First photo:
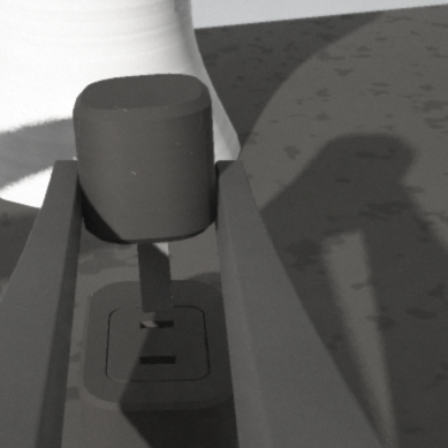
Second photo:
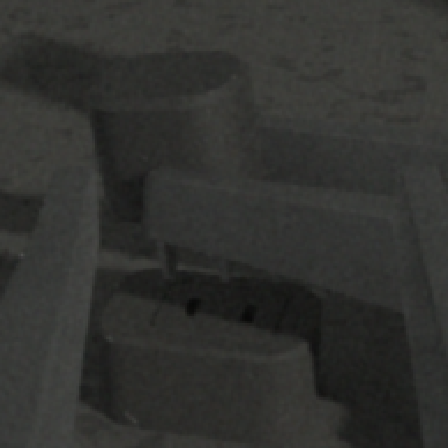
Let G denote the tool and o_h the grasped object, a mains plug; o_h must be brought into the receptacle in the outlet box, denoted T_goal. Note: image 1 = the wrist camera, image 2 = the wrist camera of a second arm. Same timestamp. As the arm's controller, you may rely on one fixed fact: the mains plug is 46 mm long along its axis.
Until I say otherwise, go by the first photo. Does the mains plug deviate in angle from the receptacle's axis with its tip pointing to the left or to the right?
Right
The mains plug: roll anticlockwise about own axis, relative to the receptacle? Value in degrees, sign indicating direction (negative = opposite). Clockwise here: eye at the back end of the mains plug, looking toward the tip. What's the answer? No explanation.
0.0
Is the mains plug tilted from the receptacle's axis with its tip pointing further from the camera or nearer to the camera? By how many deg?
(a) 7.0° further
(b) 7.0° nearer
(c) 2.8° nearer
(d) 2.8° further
b
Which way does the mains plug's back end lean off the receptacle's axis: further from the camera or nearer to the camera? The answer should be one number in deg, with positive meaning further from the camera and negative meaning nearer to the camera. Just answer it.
7.0
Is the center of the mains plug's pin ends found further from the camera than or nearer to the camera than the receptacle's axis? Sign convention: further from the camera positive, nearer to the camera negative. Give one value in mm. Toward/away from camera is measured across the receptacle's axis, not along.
4.7
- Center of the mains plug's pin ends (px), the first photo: (157, 297)
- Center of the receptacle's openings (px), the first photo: (157, 341)
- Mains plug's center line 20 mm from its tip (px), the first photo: (150, 211)
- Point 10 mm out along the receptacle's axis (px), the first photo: (156, 302)
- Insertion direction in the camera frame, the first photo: [0.03, 0.89, 0.45]
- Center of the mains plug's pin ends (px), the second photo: (199, 273)
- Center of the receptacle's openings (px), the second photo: (220, 310)
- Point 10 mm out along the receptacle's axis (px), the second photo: (220, 269)
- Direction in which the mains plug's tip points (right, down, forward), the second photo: [0.13, 0.88, 0.46]
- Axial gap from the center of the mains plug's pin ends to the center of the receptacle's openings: 8.3 mm
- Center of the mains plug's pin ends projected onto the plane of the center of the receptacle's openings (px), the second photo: (199, 307)
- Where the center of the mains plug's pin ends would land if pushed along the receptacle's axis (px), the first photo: (158, 328)
